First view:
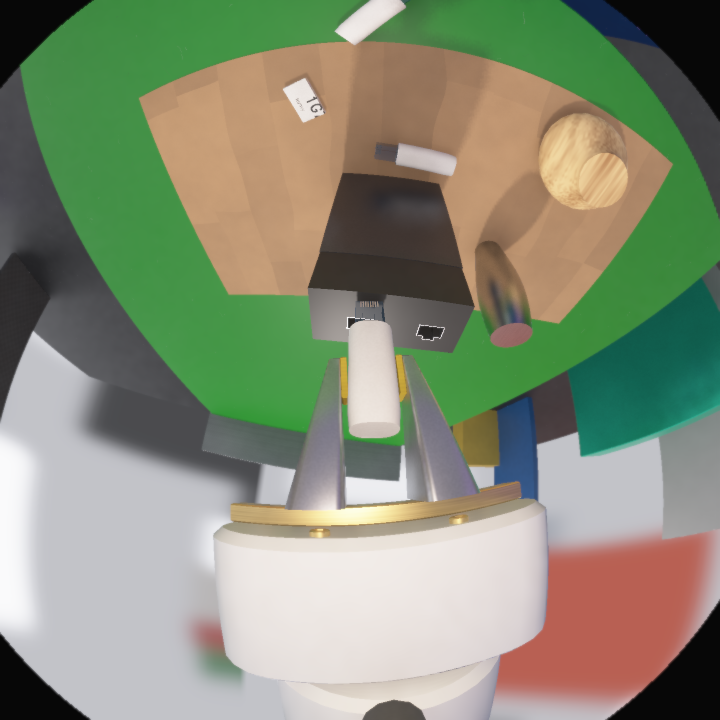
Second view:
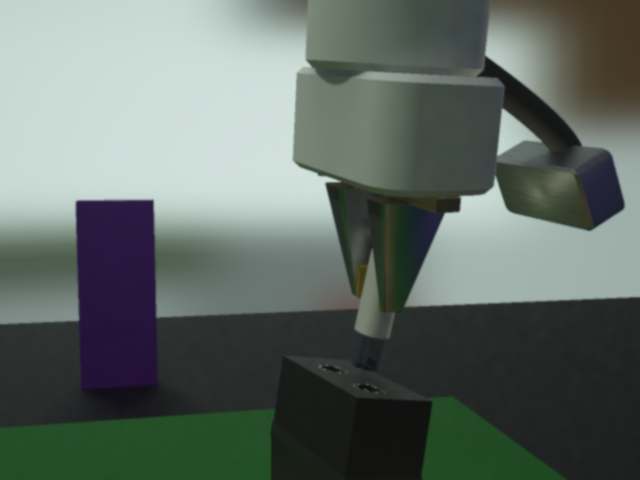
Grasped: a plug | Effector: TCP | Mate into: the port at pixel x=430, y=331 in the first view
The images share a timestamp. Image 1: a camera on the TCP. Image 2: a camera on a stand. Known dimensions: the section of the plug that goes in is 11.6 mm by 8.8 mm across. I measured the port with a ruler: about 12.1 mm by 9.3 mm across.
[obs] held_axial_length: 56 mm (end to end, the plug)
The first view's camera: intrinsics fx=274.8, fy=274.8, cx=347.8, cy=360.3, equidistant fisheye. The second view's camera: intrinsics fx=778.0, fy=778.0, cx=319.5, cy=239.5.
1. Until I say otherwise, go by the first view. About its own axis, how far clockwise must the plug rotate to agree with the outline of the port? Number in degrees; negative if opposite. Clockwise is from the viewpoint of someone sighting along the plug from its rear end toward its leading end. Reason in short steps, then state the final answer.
Across its leading end, its midline runs from [355, 306] to [382, 306]
Matched to the port, that would run from [355, 306] to [382, 307]
So it's rolled about 2° counterclockwise
=> 2
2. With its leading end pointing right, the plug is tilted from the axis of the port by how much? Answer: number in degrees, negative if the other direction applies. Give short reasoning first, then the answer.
Leading end at [368, 306]
50 mm back along its center line: [373, 412]
If it were straight, that would be at [359, 413]
The difference has a component of 14.1 px right
At about 3.12 px/mm, that's 14.1 / 3.12 = 4.5 mm
Its rear end leans asin(4.5 / 50) = 5° that way, so its leading end points left
=> -5
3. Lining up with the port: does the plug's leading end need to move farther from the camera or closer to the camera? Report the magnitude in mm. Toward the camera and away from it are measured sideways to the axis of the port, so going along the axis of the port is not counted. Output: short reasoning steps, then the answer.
The first view: leading end at [368, 306], port at [430, 331]
The second view: leading end at [364, 367], port at [369, 388]
Let g be the gap along the axis, d the offset away from the first view's camera, and s the offset to the right in the first view
s ≈ -27.5 mm
In the first view it looks -13.9 mm out along the axis: 0.74 g + 0.67 d + 0.09 s = -13.9
In the second view it looks 8.7 mm out along the axis: 0.98 g - 0.13 d - 0.14 s = 8.7
Solving: g = 2.3 mm, d = -19.6 mm
=> farther, 19.6 mm
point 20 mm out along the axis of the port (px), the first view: [434, 365]
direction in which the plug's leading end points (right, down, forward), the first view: [0.01, -0.79, 0.61]
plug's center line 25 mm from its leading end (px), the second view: [376, 312]
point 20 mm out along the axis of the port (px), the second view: [377, 338]
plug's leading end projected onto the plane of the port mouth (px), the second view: [363, 372]
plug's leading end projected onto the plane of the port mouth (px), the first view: [369, 303]
